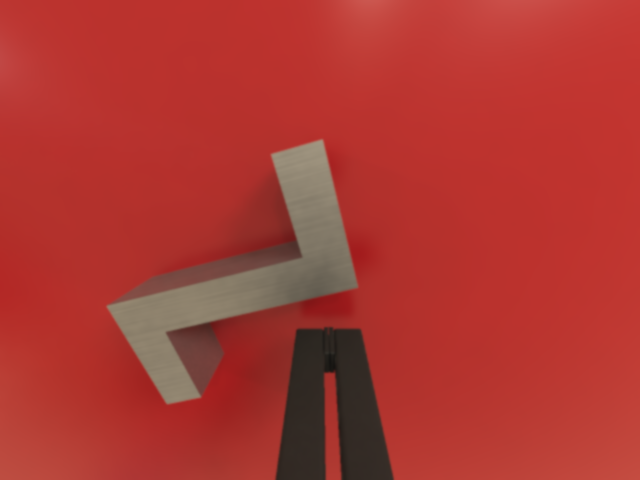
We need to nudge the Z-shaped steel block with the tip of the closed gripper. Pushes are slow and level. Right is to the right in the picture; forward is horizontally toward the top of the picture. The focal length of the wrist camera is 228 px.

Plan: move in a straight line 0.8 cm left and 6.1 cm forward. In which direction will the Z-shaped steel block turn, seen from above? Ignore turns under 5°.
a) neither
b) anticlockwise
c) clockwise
b
